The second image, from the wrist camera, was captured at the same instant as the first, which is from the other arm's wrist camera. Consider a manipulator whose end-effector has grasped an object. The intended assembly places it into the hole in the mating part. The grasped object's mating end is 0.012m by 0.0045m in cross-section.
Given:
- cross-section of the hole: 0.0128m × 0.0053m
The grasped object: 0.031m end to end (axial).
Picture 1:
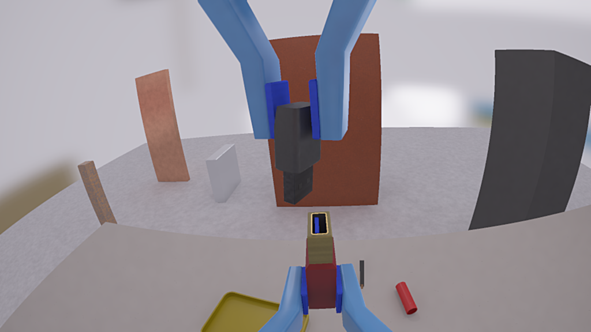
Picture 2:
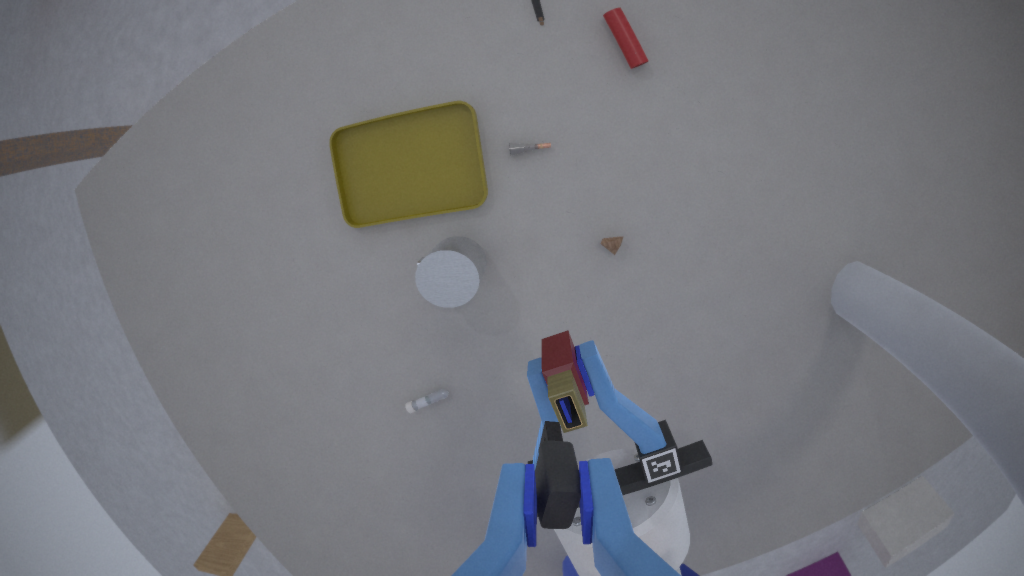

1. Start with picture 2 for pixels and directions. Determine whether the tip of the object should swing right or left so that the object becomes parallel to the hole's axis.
Right
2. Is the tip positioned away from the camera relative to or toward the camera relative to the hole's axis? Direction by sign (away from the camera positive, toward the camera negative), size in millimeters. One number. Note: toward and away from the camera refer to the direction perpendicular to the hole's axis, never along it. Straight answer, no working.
+1
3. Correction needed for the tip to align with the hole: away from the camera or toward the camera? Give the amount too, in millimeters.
1 mm toward
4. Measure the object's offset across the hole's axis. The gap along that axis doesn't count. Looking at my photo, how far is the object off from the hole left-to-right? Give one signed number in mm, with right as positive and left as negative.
-7 mm
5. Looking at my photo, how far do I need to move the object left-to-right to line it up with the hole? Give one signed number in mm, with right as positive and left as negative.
+7 mm
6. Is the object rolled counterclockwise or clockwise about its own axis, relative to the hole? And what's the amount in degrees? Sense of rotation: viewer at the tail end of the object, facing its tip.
30° clockwise
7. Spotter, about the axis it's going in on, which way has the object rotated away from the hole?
Clockwise
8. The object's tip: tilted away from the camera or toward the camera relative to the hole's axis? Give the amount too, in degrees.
1° away
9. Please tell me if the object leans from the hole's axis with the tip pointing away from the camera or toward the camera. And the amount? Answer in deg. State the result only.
1° away
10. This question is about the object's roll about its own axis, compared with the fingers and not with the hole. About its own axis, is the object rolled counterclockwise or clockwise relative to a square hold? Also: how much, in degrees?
13° clockwise
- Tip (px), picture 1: (298, 196)
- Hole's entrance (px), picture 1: (319, 223)
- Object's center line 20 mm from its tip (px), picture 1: (298, 140)
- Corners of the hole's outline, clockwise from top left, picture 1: (311, 213), (325, 213), (327, 233), (311, 234)
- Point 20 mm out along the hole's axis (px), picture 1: (316, 173)
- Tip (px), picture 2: (548, 436)
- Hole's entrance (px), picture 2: (568, 412)
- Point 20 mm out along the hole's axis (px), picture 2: (572, 452)
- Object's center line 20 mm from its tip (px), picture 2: (555, 480)
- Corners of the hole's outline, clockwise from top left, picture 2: (554, 400), (570, 395), (581, 424), (566, 429)
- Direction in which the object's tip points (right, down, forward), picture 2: [-0.02, -0.30, 0.95]
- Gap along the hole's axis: 11 mm
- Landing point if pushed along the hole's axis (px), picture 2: (548, 415)
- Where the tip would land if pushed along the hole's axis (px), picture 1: (301, 221)
